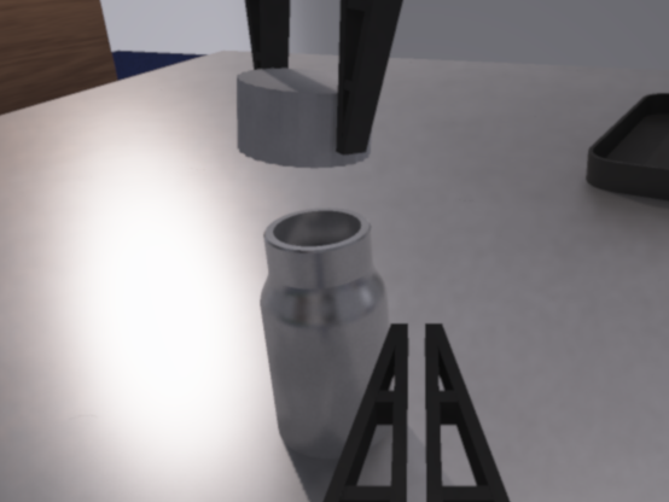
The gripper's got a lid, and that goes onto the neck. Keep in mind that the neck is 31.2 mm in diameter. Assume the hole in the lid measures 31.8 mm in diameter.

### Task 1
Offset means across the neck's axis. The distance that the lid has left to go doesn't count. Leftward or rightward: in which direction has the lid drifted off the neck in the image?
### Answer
Leftward

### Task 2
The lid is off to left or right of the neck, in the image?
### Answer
Left

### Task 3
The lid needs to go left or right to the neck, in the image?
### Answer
Right

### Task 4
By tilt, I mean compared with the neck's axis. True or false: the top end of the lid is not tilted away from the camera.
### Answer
False

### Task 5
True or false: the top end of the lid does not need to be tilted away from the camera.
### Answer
True

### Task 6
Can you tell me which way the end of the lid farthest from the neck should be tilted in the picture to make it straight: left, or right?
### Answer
Left
